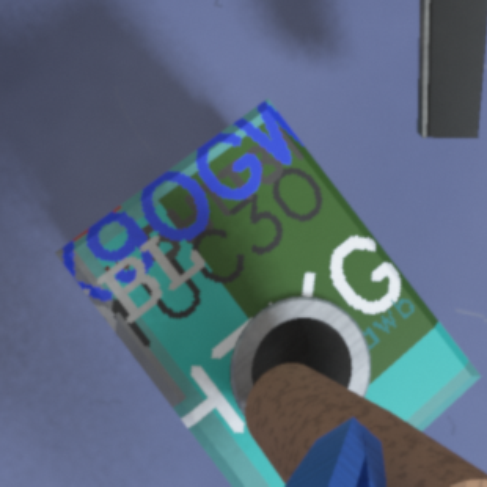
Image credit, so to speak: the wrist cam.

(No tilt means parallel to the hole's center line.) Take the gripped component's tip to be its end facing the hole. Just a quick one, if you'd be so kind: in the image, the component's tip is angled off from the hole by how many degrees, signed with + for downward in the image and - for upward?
-10°
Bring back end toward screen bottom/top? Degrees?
Toward screen top, 10°
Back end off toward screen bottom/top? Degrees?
Toward screen bottom, 10°
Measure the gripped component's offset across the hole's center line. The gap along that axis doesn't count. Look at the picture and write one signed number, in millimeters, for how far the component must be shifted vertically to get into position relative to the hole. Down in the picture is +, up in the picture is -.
-3.8 mm
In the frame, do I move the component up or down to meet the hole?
up
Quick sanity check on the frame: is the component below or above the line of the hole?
Below
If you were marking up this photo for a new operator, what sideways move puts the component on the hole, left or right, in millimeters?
Right, 3.0 mm
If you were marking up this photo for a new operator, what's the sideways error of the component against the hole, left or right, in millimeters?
Left, 3.0 mm
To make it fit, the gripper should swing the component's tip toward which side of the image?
Right
